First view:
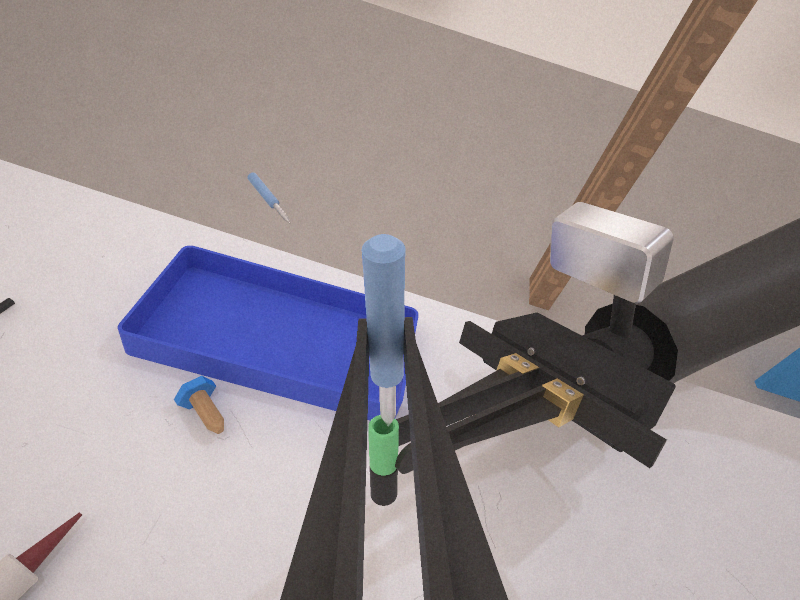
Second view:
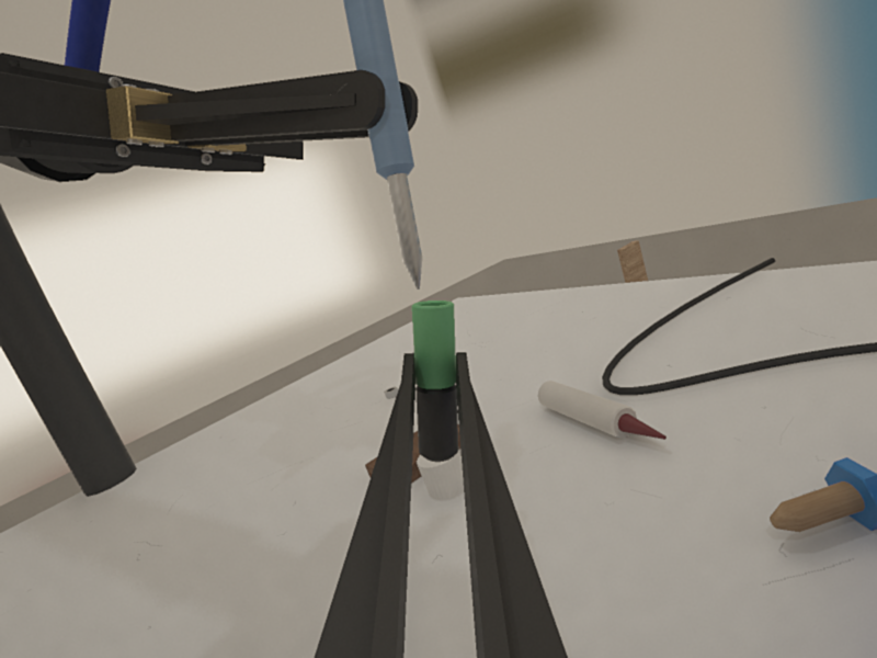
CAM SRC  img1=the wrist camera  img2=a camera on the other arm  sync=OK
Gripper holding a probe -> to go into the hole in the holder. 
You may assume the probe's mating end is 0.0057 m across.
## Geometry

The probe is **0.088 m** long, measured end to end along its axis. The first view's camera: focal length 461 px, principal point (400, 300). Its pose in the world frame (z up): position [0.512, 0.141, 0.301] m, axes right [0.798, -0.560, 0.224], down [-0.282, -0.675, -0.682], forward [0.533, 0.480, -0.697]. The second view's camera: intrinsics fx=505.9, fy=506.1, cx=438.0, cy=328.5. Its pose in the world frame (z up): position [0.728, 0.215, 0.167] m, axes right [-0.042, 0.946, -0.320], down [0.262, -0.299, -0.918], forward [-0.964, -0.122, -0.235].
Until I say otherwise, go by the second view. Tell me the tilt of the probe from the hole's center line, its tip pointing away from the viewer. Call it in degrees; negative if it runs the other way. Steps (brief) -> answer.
If it were straight, the probe would be seen about 82° from end-on
It's seen about 91° from end-on
Its tail end leans 91 - 82 = 9° away from the viewer, so its tip points toward the viewer
Final answer: -9

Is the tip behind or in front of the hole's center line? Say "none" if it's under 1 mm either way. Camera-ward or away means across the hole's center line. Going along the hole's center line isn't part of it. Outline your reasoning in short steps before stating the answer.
The second view: tip at (418, 289), hole at (432, 303)
The first view: tip at (388, 425), hole at (383, 425)
Let g be the gap along the axis, d the offset away from the second view's camera, and s the offset to the right in the second view
s ≈ -3.9 mm
In the second view it looks 4.0 mm out along the axis: 0.99 g + 0.16 d = 4.0
In the first view it looks 1.9 mm across the axis (right is positive): -0.77 d - 0.63 s = 1.9
Solving: g = 3.9 mm, d = 0.7 mm
Final answer: none
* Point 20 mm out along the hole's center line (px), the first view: (383, 388)
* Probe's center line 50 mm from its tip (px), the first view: (386, 342)
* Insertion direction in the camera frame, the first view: [-0.02, 0.83, 0.56]
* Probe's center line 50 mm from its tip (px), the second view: (383, 108)
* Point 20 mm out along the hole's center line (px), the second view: (430, 230)
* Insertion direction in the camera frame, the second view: [0.04, 0.98, 0.21]
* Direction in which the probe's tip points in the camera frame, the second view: [0.18, 0.98, 0.07]
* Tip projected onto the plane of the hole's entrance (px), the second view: (419, 303)
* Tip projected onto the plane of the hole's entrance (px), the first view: (388, 432)

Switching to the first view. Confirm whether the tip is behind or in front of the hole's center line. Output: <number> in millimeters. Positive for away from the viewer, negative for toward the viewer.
-3.5

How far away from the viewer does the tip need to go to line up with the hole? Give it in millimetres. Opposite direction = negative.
3.5

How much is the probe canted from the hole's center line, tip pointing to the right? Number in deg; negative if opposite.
1

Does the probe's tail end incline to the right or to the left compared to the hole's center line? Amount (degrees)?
Left, 1 deg
